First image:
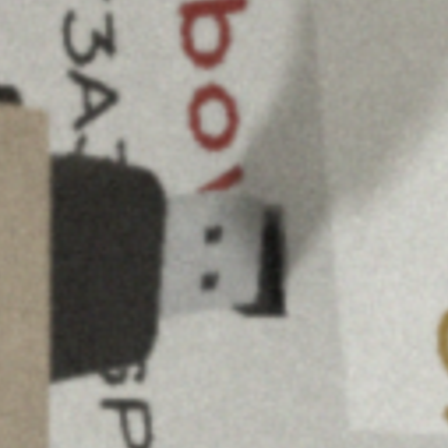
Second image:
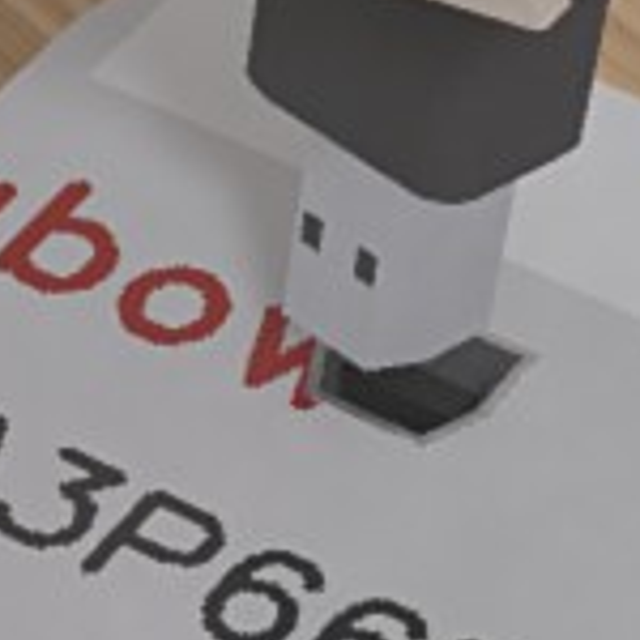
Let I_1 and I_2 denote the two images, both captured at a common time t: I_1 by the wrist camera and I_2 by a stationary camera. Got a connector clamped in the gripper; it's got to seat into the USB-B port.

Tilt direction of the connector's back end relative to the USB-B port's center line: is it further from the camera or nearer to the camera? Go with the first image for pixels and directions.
Nearer
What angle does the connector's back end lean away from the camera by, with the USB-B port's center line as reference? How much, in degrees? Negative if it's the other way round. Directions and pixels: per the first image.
-8
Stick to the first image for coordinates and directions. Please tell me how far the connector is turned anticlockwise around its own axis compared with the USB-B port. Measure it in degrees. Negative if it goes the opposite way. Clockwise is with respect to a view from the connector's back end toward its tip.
-13
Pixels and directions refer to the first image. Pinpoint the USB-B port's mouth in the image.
(249, 265)
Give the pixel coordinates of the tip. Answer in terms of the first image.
(225, 241)
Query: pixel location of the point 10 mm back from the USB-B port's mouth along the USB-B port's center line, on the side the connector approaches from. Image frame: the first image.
(144, 279)
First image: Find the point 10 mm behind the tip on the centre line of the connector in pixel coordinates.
(131, 255)
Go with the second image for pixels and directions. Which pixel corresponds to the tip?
(375, 318)
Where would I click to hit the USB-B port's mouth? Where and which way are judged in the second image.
(409, 368)
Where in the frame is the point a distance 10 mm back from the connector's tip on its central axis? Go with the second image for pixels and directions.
(404, 147)
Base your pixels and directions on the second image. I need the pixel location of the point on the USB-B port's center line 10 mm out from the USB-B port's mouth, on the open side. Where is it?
(423, 213)
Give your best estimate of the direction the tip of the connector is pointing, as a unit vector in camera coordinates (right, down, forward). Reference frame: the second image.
[-0.08, 0.78, 0.62]
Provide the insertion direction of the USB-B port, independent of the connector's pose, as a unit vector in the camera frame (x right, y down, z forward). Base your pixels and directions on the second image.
[0.01, 0.71, 0.70]
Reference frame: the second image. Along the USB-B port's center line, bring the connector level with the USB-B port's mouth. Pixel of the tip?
(372, 351)
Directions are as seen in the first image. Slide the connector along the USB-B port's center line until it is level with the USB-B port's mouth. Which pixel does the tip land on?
(247, 239)
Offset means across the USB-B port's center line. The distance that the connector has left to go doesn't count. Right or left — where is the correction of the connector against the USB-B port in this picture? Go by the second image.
Right
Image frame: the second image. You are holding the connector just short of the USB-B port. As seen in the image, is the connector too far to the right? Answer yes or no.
No
